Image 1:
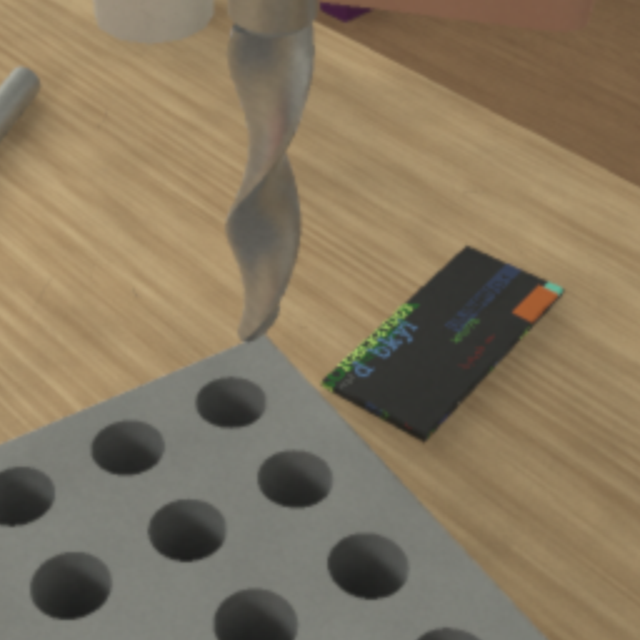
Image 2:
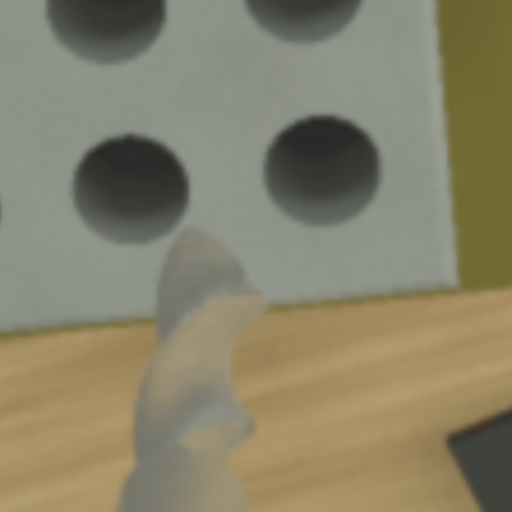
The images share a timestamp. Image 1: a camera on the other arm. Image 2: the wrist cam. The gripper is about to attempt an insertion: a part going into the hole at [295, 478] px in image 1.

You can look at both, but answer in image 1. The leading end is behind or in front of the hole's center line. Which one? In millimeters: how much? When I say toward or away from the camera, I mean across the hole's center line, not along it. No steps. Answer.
7.5 mm behind
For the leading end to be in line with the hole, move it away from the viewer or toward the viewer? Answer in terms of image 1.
Toward
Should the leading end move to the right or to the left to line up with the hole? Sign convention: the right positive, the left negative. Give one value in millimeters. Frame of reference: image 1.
6.9
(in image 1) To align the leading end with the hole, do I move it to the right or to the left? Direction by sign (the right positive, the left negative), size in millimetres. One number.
6.9
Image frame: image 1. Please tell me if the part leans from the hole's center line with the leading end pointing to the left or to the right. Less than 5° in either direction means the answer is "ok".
ok
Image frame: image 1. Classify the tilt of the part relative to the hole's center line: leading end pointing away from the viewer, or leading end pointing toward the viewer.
Away
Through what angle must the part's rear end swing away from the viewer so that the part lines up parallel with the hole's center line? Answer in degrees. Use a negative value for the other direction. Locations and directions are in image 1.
2
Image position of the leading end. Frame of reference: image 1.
[258, 319]
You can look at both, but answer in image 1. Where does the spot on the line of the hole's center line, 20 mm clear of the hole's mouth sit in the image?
[300, 396]
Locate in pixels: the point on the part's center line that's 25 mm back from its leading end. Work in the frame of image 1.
[264, 190]
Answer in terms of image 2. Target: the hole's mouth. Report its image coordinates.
[130, 190]
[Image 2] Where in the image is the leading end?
[216, 270]
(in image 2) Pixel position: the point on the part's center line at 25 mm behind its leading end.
[202, 374]
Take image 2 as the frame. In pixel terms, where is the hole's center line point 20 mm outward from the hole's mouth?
[123, 259]
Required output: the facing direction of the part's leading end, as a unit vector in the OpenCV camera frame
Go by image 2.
[0.06, -0.42, 0.91]
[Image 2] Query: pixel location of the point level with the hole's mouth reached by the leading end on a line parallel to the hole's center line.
[219, 168]
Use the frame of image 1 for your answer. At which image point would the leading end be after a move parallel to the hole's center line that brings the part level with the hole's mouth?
[256, 444]
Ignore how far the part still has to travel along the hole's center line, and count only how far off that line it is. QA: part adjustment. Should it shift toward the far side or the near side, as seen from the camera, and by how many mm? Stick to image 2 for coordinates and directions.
Far side, 3.4 mm
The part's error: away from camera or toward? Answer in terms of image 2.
Toward the camera.
